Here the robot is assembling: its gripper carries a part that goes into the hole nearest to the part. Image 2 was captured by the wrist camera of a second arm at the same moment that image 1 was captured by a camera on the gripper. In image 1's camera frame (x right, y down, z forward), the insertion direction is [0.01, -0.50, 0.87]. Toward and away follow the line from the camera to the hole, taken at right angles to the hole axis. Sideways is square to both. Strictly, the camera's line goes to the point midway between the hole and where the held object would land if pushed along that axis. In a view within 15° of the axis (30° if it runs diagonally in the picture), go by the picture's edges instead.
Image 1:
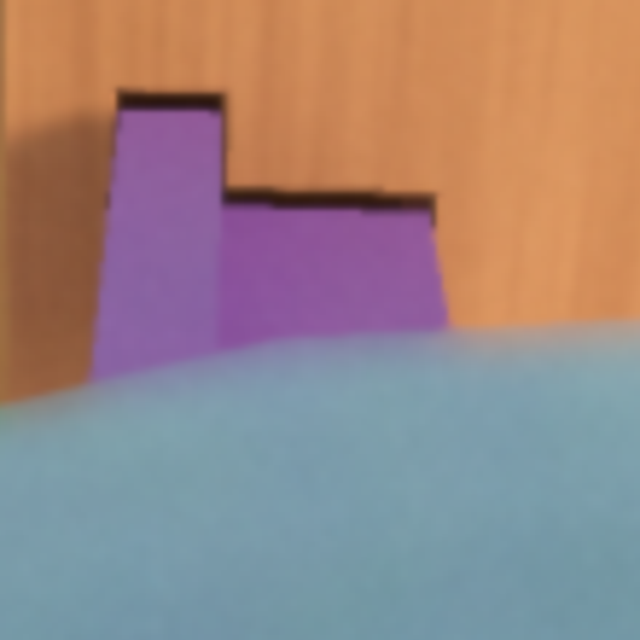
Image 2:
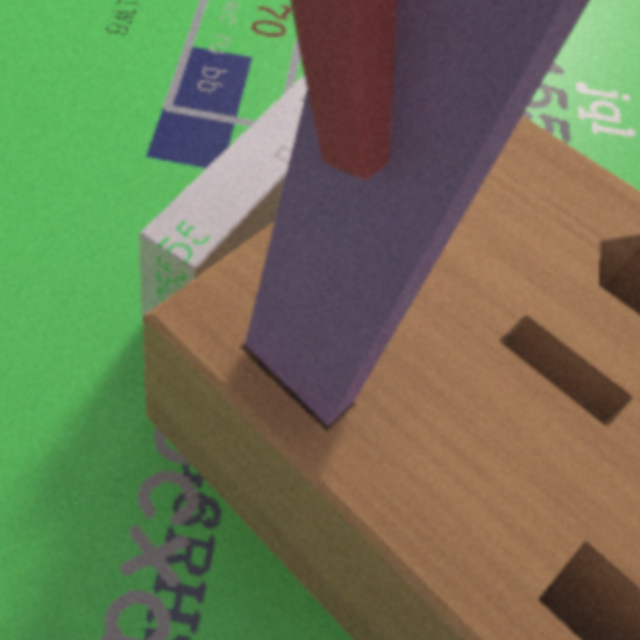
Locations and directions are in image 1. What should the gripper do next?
It's lined up and straight, so guide it straight in.
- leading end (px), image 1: (271, 254)
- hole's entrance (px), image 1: (270, 249)
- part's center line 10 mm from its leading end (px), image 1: (273, 304)
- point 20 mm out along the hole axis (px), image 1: (276, 346)
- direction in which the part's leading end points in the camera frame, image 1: [0.02, -0.53, 0.85]
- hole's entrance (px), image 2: (322, 352)
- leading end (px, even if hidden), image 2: (324, 352)
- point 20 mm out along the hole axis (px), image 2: (340, 306)
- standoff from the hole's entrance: 0.6 mm
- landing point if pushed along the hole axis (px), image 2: (323, 353)
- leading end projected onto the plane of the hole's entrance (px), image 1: (271, 251)
